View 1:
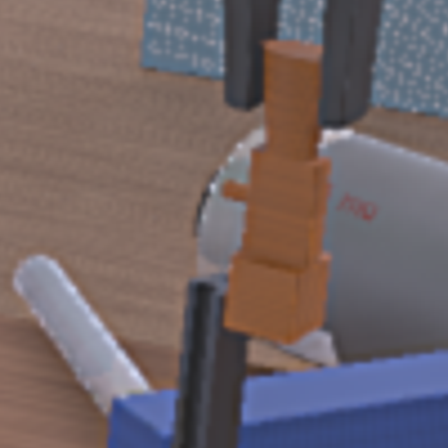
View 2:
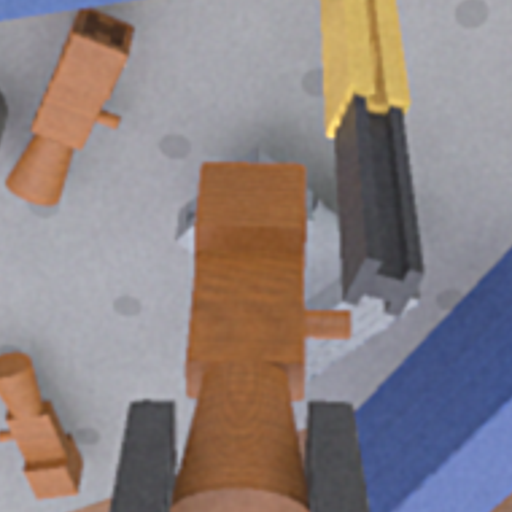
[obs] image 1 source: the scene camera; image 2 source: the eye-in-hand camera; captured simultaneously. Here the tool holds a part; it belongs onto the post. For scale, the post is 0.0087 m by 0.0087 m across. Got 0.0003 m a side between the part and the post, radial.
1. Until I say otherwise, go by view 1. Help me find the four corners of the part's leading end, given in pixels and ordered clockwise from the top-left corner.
(221, 326), (256, 305), (324, 325), (290, 347)
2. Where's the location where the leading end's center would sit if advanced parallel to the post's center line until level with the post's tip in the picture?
(272, 332)
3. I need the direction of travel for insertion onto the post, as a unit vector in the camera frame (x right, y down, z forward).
[-0.06, 0.96, 0.27]
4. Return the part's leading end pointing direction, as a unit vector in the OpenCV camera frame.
[-0.06, 0.96, 0.27]
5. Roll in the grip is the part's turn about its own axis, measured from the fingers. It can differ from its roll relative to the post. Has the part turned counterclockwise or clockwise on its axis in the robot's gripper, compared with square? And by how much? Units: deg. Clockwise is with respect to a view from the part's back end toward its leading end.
0 degrees
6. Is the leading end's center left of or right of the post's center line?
Right
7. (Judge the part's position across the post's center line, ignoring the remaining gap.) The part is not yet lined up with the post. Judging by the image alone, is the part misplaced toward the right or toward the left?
Toward the right
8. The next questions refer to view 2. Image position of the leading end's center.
(252, 203)
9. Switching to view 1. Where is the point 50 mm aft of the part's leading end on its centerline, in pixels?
(302, 54)
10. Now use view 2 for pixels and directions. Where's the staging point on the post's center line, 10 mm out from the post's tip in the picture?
(387, 338)
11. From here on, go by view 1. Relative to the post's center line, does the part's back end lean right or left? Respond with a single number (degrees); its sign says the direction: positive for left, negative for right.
0
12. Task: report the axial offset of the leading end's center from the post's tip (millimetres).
1.2 mm
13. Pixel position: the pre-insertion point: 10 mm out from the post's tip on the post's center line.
(226, 231)
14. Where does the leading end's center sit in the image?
(273, 326)
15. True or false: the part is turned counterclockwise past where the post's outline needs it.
True
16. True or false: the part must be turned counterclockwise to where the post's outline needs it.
False
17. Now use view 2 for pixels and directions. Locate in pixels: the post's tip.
(383, 288)
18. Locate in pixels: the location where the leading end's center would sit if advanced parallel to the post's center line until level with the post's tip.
(252, 197)
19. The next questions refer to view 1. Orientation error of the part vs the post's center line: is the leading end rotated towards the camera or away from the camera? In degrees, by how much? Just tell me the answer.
0 degrees
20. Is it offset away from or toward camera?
Toward
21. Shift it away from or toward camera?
Away
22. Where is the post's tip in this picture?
(221, 283)
